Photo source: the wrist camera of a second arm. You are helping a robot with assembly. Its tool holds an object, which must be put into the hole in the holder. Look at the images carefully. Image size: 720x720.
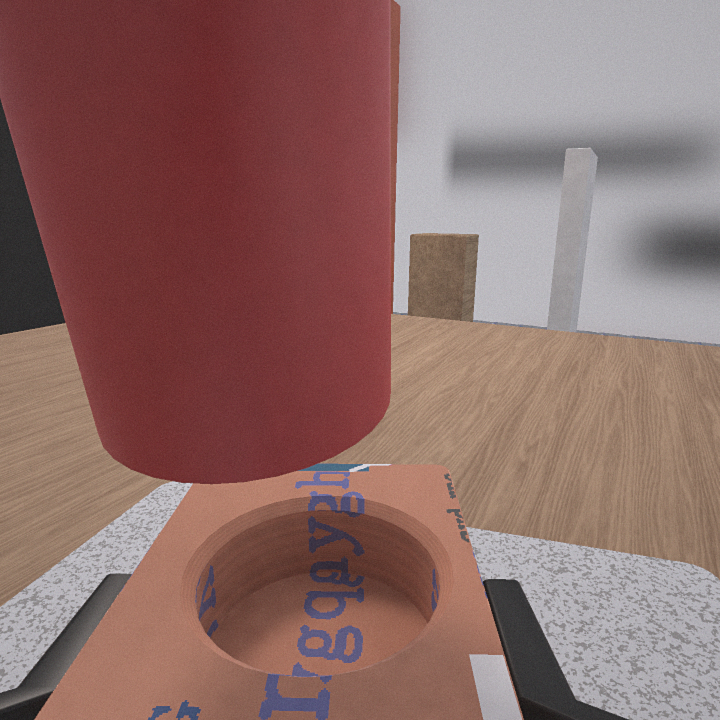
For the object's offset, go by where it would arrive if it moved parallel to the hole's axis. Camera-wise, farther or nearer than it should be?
Nearer
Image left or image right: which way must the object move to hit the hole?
Image right
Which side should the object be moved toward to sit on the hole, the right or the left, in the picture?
right
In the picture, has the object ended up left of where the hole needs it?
Yes
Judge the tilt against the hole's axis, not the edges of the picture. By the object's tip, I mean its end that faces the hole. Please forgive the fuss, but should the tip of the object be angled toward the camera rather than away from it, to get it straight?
Yes
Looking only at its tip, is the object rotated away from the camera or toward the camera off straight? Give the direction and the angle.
Away from the camera, 10°
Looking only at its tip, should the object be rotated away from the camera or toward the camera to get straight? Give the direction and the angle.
Toward the camera, 10°
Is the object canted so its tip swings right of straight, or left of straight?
Right
